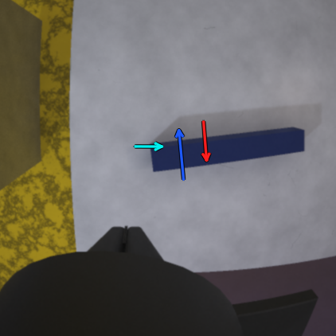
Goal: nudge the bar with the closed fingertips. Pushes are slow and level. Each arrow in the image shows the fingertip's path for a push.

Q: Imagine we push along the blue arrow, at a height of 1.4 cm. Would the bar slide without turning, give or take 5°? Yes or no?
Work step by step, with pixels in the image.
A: The push goes from (183, 179) to (178, 130).
In the image, it goes mostly up.
The center of mass is at (231, 147).
The push's line passes left of the center of mass.
Pushing up, left of the center of mass, turns it clockwise.
Answer: No
